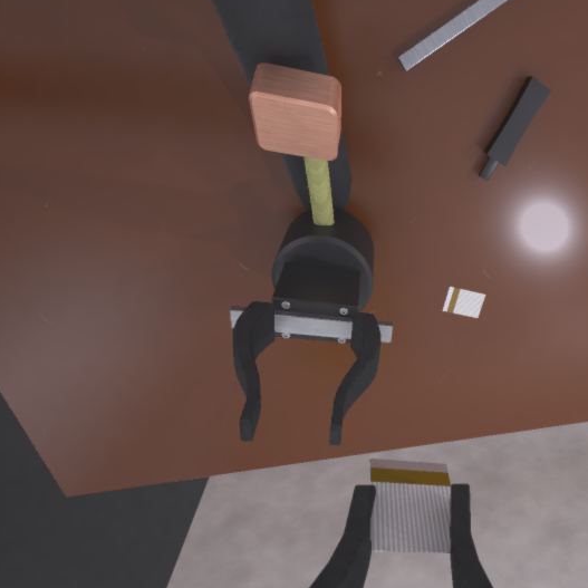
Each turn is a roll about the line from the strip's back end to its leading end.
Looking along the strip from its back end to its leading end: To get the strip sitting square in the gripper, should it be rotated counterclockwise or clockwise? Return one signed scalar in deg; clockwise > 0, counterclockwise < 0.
-14

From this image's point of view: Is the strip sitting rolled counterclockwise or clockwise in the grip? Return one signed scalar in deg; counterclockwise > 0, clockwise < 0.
-14
